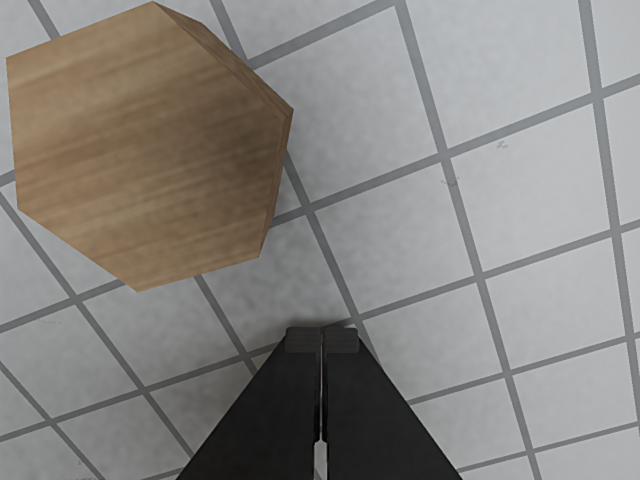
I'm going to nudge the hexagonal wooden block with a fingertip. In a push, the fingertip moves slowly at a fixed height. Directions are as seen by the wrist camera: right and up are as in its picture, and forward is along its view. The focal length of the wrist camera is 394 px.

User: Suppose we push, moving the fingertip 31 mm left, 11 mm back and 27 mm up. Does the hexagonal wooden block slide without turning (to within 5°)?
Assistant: No

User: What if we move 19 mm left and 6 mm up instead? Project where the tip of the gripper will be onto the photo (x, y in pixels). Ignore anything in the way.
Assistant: (230, 314)

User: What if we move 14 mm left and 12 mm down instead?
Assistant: (253, 403)

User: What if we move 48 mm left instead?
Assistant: (94, 344)

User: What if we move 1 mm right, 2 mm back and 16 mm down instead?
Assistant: (324, 426)
